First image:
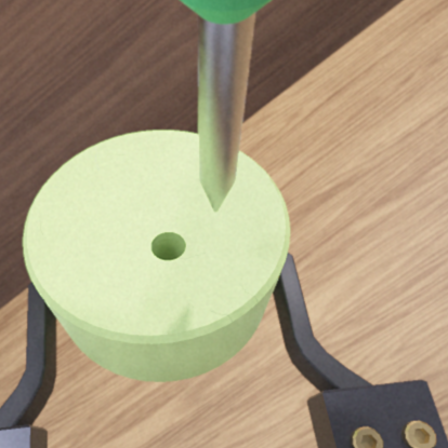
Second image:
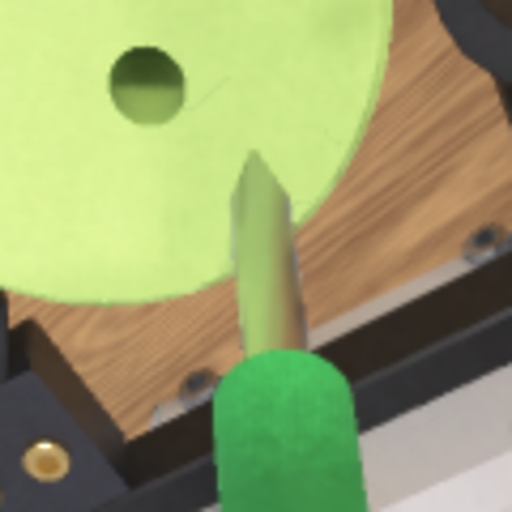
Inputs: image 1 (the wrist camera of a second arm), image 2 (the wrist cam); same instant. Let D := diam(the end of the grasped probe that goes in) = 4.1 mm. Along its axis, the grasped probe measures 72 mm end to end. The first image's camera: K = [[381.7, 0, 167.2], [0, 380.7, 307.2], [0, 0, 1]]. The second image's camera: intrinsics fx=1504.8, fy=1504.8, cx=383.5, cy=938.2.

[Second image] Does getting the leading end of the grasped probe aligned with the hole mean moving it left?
yes
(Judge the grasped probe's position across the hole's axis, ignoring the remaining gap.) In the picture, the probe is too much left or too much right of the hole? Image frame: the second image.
Too much right
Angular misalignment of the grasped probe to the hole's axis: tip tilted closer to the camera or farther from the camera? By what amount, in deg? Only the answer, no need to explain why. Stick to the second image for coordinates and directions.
closer, 6°
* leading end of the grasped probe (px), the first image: [215, 210]
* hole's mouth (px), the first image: [168, 245]
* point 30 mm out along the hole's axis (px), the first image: [151, 34]
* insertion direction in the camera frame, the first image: [0.05, 0.45, 0.89]
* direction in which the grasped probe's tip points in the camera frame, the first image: [0.08, 0.37, 0.93]
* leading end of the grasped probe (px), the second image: [253, 152]
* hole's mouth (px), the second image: [147, 87]
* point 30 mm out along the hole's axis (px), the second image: [159, 319]
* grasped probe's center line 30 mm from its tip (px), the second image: [288, 459]
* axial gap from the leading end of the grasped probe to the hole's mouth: 10 mm
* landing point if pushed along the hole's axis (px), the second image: [244, 82]
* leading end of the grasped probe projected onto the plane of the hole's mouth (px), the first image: [211, 256]
